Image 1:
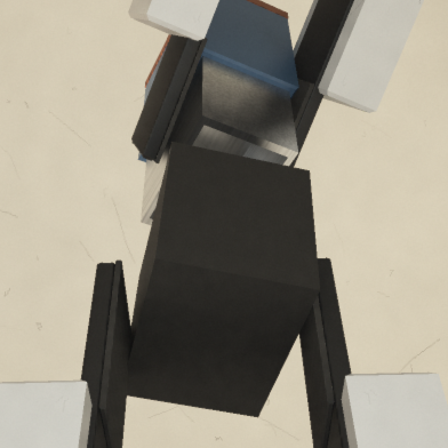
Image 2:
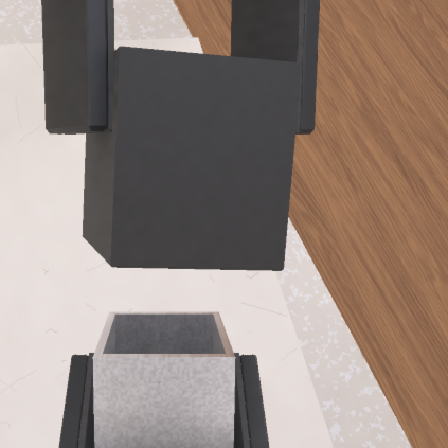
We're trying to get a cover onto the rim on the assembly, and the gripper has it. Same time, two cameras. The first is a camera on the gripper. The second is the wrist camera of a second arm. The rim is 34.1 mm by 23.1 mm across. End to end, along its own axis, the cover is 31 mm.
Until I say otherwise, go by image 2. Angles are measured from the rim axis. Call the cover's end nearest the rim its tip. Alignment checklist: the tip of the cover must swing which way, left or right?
right

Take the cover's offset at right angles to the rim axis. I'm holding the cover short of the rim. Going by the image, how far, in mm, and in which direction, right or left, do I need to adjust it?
1.1 mm, left

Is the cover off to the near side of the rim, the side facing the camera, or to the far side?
near

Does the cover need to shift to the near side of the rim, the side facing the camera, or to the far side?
far
